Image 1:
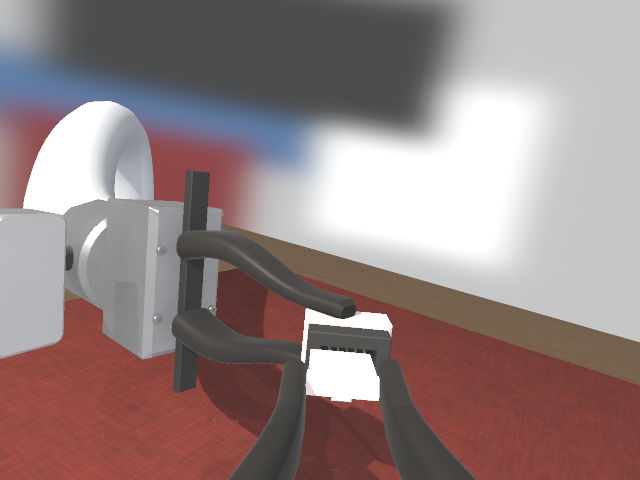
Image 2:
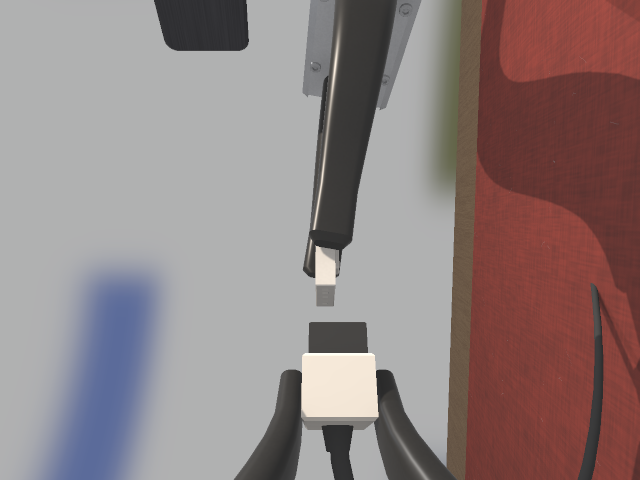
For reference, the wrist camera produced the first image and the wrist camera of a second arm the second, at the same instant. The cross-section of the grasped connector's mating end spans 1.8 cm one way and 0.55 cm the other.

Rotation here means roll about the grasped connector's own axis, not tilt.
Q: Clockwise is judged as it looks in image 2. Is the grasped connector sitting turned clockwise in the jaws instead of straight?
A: no
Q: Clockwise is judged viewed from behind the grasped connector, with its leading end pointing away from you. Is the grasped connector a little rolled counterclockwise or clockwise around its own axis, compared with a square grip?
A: clockwise
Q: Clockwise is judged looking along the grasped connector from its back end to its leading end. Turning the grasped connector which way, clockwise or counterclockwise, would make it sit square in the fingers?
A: counterclockwise
